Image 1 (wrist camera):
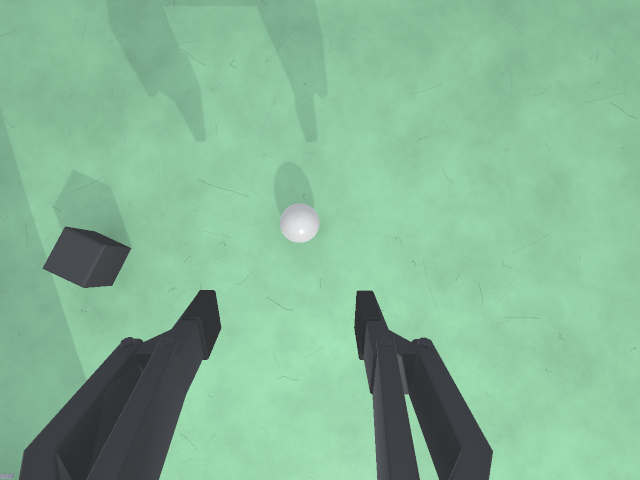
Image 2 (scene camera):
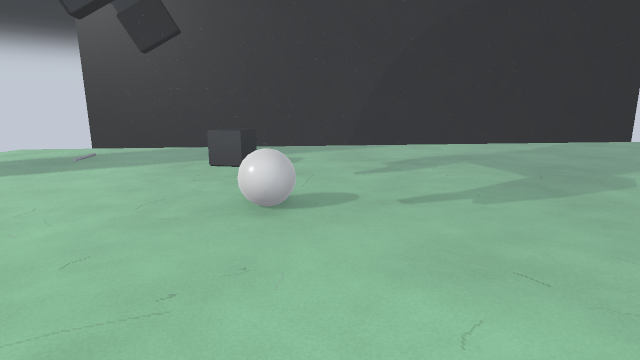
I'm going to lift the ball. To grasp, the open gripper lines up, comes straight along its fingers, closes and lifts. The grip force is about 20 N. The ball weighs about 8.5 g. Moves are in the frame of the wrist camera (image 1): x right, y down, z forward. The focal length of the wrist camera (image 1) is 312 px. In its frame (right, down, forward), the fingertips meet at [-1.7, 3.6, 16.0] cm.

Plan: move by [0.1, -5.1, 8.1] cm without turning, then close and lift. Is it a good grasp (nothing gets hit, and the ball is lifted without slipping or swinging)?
Yes.

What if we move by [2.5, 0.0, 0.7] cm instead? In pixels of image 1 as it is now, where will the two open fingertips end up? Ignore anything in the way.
[269, 307] and [400, 307]

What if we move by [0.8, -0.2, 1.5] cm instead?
[241, 300] and [366, 300]
